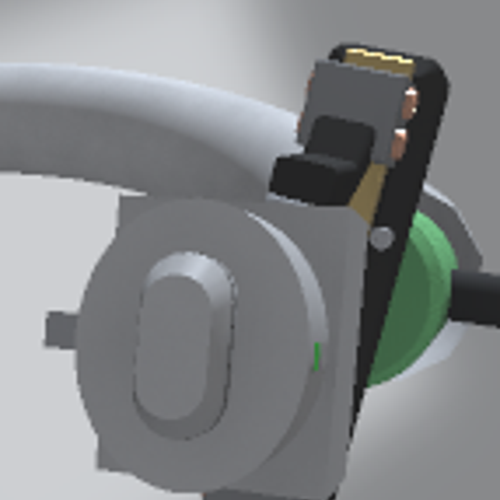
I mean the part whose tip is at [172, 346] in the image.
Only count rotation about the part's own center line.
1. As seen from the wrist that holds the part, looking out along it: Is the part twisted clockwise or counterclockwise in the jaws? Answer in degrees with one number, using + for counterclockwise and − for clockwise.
-11
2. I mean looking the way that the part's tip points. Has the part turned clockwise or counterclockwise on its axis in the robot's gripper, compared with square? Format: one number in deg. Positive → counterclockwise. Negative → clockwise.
-11
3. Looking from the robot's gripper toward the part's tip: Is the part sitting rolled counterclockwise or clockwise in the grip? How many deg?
clockwise, 11 deg
